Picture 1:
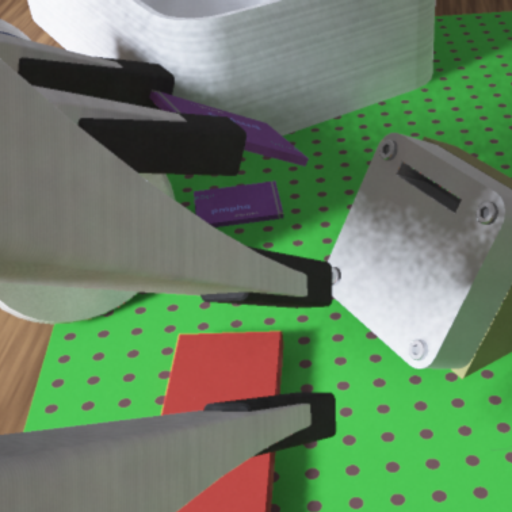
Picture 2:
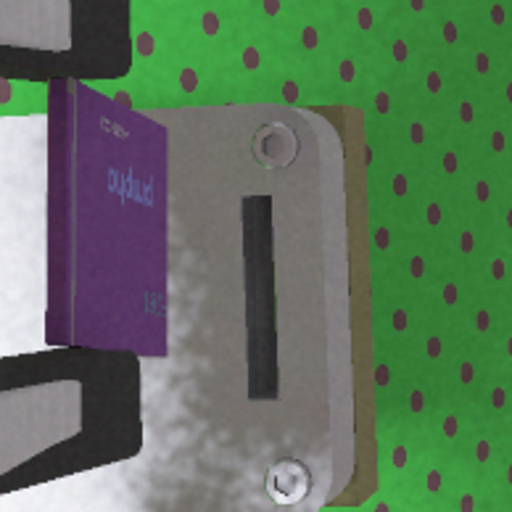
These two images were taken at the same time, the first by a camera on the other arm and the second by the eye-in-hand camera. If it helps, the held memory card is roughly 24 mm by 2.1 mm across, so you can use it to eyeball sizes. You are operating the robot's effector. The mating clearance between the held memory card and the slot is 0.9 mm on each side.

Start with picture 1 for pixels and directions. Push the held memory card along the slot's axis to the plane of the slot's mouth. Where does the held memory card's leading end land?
(409, 175)

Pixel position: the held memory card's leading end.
(286, 144)

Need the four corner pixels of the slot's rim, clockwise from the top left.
(401, 161), (461, 199), (454, 213), (396, 174)

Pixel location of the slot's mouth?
(427, 186)

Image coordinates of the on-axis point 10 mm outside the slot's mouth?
(403, 180)

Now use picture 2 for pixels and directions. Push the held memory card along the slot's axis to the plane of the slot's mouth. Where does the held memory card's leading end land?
(255, 234)

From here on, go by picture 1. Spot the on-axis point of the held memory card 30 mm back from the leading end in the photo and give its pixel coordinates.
(175, 113)

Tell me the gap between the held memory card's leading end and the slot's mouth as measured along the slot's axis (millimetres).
45.3 mm

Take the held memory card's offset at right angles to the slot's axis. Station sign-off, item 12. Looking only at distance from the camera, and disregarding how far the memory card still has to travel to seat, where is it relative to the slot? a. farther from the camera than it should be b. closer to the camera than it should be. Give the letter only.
a

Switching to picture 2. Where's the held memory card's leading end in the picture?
(158, 242)

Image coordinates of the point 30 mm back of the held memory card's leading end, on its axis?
(64, 211)

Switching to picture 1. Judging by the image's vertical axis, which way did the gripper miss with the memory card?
Up

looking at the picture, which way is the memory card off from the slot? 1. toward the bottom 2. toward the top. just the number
2

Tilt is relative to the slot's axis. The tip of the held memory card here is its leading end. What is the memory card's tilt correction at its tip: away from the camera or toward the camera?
The tip needs 6° away from the camera.

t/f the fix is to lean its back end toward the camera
true

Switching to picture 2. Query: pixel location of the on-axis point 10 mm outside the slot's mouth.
(241, 301)

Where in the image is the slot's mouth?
(259, 297)
